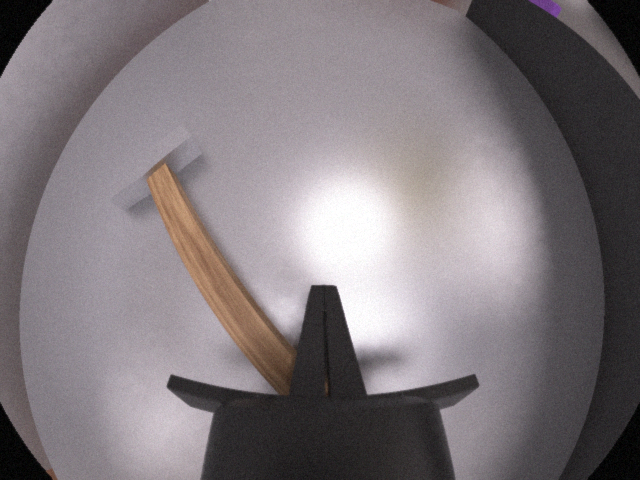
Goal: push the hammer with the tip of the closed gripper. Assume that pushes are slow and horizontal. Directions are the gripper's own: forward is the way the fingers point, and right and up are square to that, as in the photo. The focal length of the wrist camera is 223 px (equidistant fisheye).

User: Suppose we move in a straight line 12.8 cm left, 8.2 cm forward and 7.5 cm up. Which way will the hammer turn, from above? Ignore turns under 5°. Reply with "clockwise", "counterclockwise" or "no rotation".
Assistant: counterclockwise

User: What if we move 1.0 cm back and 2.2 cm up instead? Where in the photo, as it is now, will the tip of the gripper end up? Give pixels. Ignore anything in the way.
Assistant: (326, 266)

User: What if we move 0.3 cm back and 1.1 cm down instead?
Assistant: (323, 305)

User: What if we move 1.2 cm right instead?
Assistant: (345, 287)
